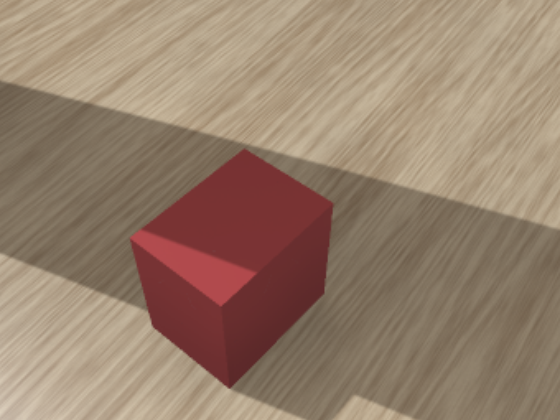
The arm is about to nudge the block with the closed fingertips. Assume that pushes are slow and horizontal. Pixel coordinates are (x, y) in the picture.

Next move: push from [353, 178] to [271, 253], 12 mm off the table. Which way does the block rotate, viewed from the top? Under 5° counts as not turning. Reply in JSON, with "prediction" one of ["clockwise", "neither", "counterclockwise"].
{"prediction": "neither"}
